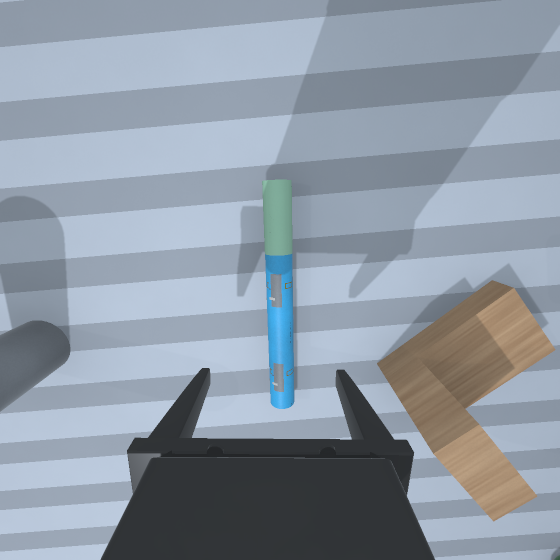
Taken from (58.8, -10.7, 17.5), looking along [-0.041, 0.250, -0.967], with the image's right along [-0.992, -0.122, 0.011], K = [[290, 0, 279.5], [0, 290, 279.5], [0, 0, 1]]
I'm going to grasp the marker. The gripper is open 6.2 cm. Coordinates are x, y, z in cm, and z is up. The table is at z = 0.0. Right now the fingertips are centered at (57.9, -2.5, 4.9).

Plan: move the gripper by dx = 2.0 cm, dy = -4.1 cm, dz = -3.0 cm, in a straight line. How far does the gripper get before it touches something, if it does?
All the way
